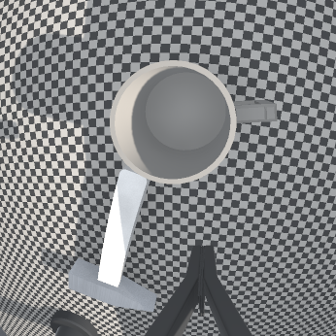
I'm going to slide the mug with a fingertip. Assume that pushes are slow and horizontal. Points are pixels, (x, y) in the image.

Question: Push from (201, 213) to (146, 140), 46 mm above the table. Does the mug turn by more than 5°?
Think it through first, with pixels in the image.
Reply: In the image, it goes mostly up.
The center of mass is at (188, 114).
The push's line passes left of the center of mass.
Pushing up, left of the center of mass, turns it clockwise.
Answer: Yes.
